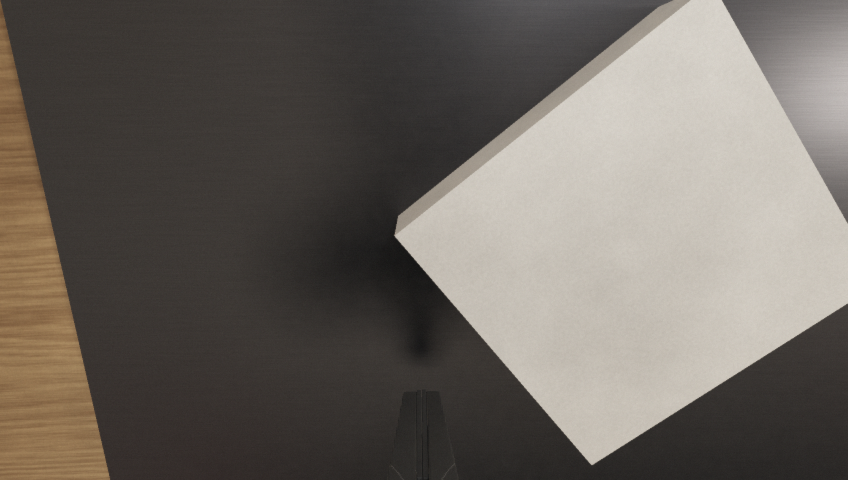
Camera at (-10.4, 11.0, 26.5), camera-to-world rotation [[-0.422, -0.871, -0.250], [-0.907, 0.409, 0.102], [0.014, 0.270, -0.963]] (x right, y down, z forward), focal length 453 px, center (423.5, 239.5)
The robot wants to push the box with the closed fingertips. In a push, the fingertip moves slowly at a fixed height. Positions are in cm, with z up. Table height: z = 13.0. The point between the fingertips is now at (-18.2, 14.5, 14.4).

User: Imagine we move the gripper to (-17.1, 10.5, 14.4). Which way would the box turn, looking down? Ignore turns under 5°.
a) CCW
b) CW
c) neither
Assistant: c
